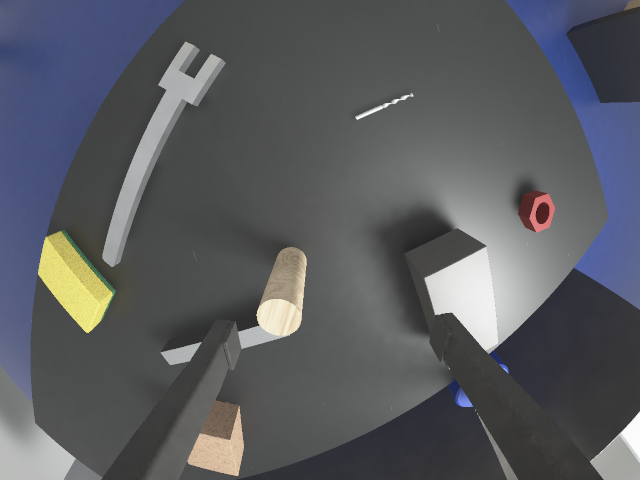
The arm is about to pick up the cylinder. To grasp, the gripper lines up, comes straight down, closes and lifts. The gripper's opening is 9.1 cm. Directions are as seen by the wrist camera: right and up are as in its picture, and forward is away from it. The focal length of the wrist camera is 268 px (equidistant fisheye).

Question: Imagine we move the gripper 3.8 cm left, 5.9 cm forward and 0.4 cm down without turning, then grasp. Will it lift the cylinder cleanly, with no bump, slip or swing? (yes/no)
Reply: yes

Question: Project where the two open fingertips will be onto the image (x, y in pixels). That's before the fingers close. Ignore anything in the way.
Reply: [212, 308] and [343, 309]
